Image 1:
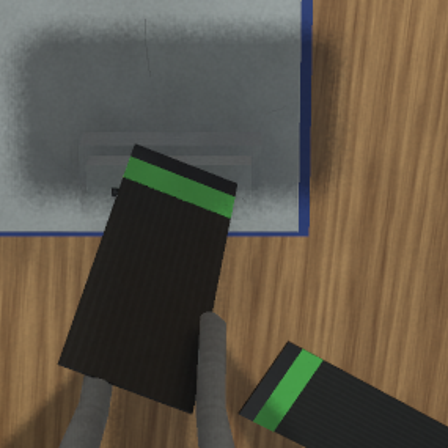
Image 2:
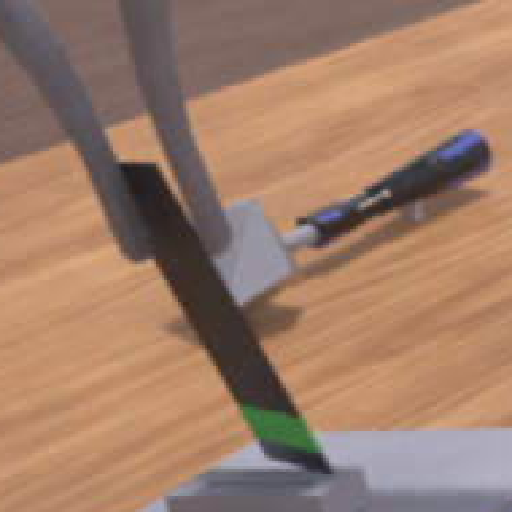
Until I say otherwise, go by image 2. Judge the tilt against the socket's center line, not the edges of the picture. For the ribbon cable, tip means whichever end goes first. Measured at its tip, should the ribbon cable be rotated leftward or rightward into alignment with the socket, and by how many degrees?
Leftward, 14.7°
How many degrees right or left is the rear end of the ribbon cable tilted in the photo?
14.7° left.
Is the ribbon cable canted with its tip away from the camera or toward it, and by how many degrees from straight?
Tip away from the camera, 6.6°
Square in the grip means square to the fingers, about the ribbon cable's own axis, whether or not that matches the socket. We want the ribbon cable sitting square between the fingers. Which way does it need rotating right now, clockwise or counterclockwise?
It needs rotating counterclockwise, by 21.6°.
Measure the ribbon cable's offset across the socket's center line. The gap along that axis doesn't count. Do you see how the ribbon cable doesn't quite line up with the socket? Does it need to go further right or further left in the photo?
It needs to go further left.
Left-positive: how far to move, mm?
6.0 mm
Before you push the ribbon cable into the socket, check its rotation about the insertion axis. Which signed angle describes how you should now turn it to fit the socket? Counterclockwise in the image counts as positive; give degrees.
+22.4°
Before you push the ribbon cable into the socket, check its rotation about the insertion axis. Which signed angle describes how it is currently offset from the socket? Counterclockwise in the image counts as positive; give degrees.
-22.4°
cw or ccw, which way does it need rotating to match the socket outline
ccw
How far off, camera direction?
2.0 mm too far from the camera.
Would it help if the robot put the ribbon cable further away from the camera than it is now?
No
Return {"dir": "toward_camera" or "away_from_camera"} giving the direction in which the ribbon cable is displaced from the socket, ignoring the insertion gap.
{"dir": "away_from_camera"}
